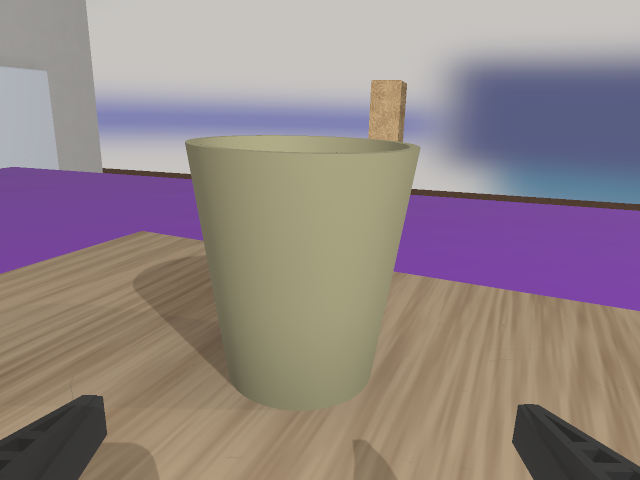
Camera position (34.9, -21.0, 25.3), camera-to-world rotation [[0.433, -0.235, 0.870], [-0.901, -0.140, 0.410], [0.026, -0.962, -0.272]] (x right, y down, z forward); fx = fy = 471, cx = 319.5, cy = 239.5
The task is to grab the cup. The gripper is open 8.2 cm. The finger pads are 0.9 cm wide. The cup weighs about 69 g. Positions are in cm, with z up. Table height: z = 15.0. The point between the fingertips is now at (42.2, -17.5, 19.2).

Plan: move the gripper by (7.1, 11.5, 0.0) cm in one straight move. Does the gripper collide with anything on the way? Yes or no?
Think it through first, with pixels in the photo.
Path of the gripper's tip: (310, 418) to (147, 247)
Height above the table: 4.2 cm to 4.2 cm
After 6.7 cm, a finger hits the cup at (330, 292).
Answer: Yes

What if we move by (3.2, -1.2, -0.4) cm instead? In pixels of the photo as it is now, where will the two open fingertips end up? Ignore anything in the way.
(247, 371) and (573, 378)
